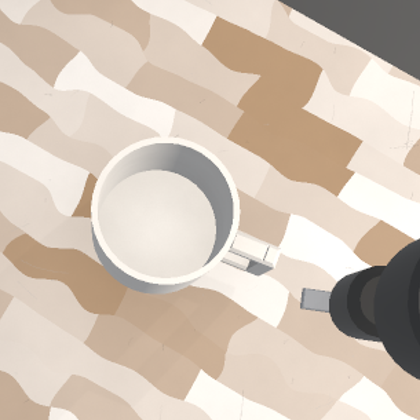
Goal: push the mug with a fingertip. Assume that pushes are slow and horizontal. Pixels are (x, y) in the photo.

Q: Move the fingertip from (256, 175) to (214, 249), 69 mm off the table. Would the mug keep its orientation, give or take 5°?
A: No.

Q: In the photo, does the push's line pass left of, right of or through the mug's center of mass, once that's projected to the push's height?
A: Right of it

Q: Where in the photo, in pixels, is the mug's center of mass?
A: (169, 225)

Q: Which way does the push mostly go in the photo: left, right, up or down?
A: down
